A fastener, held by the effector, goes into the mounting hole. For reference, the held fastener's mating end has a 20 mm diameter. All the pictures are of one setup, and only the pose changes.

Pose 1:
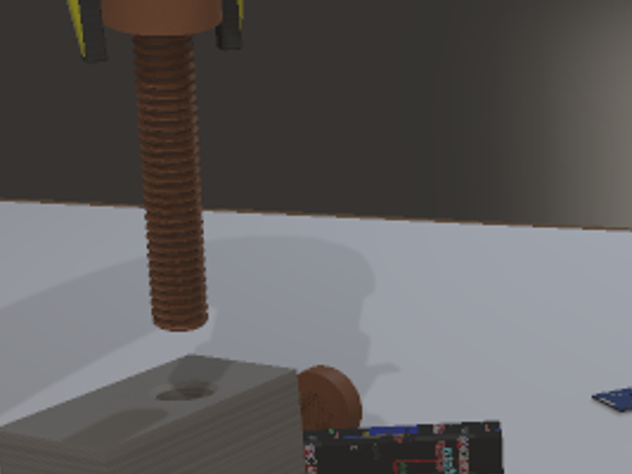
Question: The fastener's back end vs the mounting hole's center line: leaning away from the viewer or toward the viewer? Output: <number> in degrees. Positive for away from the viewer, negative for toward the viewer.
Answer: -10
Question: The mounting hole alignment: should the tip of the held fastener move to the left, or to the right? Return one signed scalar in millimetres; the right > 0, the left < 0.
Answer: -1.5
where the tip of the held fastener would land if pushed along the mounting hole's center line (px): [188, 395]

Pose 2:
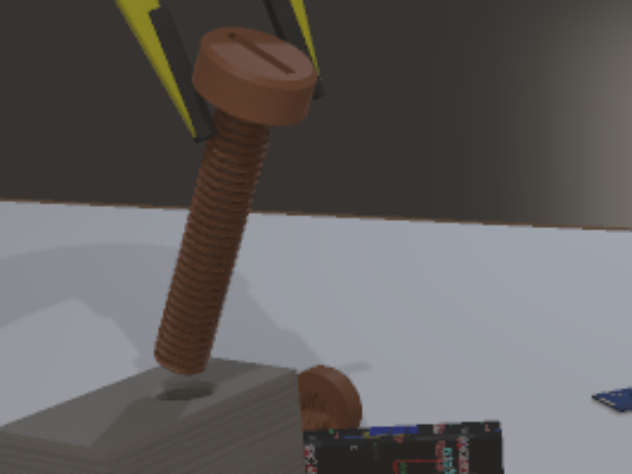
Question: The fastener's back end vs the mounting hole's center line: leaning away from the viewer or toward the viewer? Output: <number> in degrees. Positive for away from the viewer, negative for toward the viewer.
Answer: -19
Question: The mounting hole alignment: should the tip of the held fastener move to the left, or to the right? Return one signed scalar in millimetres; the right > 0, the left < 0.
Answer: 0.2
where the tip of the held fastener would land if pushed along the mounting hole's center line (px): [183, 390]

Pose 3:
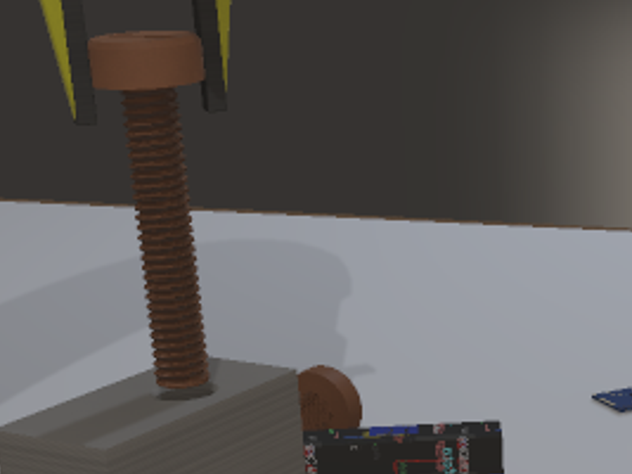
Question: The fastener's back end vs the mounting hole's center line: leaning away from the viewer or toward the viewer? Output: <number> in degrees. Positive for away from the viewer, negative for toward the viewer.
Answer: 0
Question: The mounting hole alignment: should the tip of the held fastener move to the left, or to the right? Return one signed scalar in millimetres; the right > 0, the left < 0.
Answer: 0.0
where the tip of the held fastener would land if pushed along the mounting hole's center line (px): [184, 390]

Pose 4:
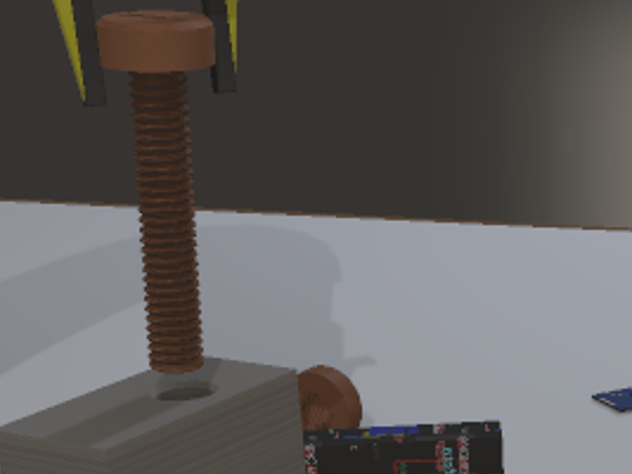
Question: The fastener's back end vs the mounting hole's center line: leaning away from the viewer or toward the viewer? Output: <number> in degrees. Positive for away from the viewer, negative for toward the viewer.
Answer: -2
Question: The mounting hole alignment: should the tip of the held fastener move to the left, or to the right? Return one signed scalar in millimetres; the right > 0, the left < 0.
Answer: 1.6
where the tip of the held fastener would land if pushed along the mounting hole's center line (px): [179, 392]

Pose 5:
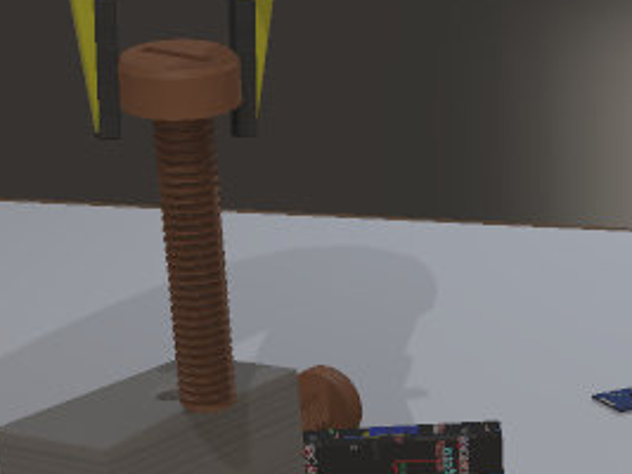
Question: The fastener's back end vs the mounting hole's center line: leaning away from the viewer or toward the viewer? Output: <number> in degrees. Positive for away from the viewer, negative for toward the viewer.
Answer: -9
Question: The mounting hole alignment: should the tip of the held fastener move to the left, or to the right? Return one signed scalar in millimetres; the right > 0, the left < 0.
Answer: -8.0
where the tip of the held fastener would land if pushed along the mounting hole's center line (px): [209, 411]

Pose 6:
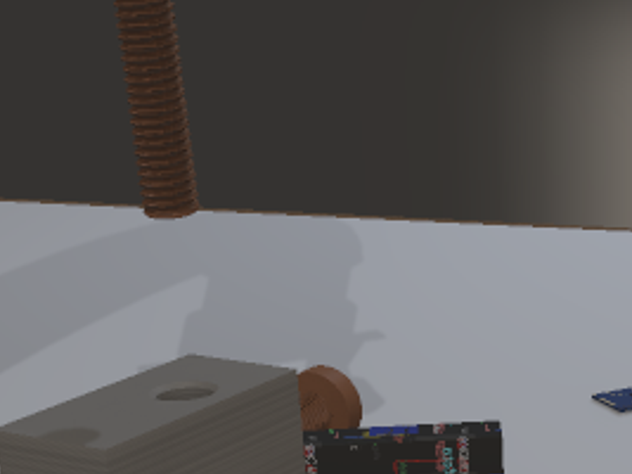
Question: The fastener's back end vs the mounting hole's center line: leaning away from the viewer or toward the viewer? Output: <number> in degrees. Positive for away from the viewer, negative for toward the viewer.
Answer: -5
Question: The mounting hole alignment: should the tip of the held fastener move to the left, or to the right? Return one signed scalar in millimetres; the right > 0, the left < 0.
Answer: -2.9
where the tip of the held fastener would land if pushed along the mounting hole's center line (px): [192, 387]

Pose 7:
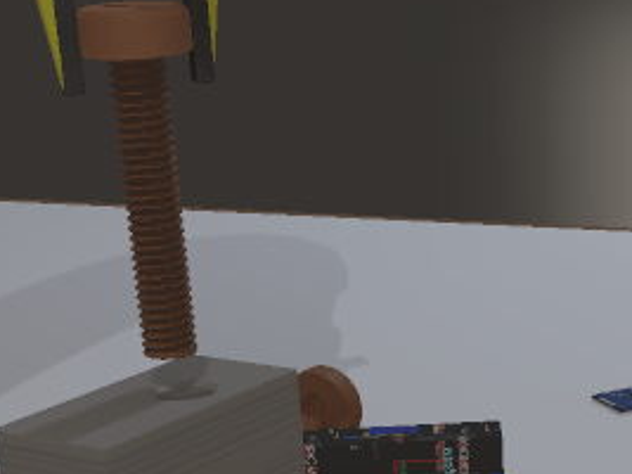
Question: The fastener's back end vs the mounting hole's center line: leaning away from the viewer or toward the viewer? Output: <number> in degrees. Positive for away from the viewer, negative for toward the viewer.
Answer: -1
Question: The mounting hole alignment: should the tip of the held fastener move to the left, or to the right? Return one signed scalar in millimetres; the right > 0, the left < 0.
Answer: 3.1
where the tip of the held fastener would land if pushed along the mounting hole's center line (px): [174, 386]

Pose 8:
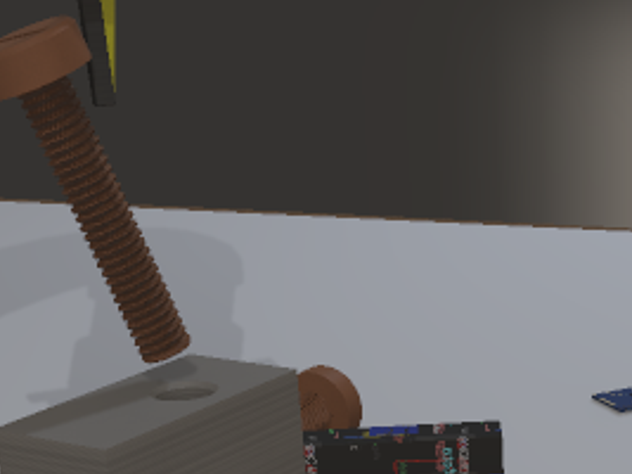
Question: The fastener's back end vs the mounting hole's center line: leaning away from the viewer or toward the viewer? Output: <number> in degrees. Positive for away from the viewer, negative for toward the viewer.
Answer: -3
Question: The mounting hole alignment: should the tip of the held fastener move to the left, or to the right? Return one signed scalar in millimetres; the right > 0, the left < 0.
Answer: 4.3
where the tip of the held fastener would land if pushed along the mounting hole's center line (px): [170, 379]
